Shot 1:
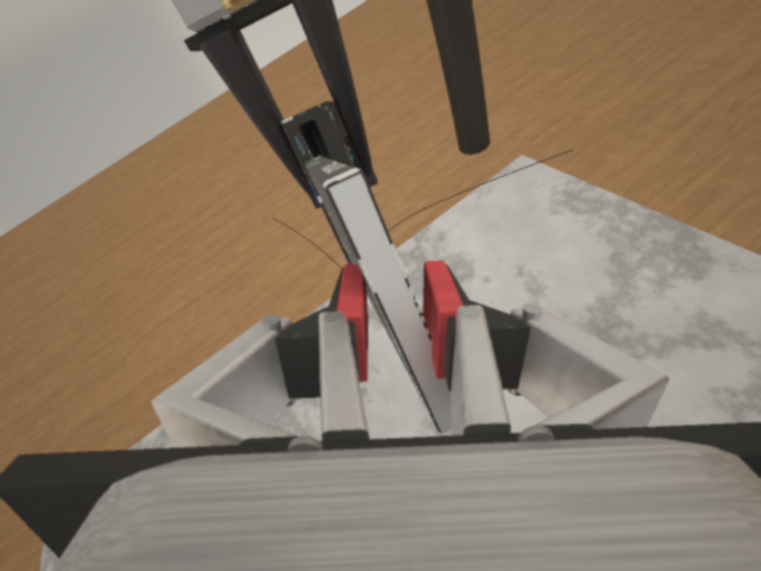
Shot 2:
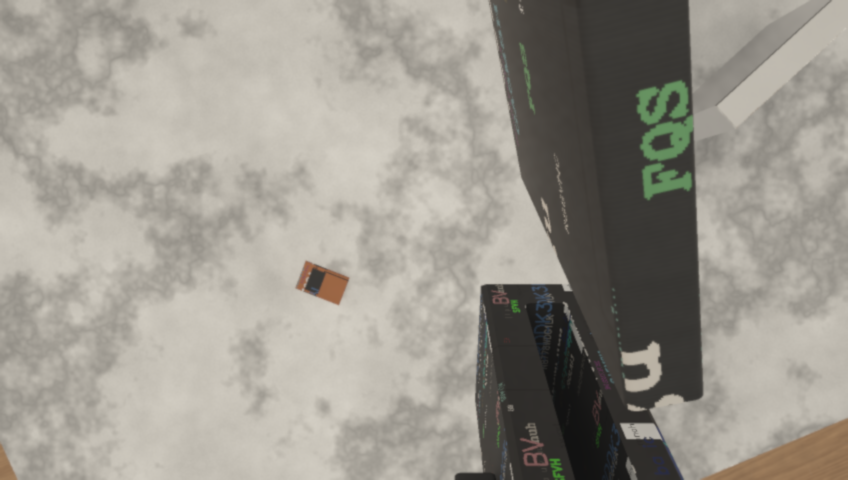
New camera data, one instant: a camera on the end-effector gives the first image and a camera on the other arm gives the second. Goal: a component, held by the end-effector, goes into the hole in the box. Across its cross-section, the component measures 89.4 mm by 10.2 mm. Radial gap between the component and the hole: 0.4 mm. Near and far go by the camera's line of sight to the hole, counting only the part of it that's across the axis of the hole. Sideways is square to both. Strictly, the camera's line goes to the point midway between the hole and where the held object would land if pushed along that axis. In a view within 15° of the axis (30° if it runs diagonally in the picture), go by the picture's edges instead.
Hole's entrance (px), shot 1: [337, 192]
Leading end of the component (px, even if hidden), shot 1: [346, 232]
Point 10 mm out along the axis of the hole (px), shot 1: [336, 196]
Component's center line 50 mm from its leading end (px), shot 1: [362, 256]
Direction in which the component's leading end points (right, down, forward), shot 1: [-0.23, -0.35, 0.91]
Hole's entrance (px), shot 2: [588, 429]
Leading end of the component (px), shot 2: [580, 248]
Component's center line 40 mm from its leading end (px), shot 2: [551, 45]
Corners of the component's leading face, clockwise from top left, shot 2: [522, 177], [556, 169], [704, 399], [630, 413]
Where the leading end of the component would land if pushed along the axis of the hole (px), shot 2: [564, 367]
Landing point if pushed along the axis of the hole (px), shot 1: [350, 218]
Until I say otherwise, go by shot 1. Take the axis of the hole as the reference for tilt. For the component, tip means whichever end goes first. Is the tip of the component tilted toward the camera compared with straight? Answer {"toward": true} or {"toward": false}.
{"toward": false}
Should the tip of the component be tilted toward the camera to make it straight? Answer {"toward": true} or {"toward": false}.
{"toward": true}
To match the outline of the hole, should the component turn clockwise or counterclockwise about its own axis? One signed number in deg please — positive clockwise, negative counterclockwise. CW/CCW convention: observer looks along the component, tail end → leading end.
0
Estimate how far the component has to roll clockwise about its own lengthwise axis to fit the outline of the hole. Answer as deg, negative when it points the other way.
0
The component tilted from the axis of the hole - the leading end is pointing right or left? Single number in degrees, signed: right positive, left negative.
-10
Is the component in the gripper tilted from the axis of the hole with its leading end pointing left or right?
Left
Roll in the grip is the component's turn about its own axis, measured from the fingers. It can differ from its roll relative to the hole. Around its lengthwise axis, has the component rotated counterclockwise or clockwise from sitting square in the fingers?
Counterclockwise
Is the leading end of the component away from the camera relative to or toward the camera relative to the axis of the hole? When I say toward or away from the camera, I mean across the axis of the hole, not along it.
Away
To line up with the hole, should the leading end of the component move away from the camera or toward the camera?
Toward
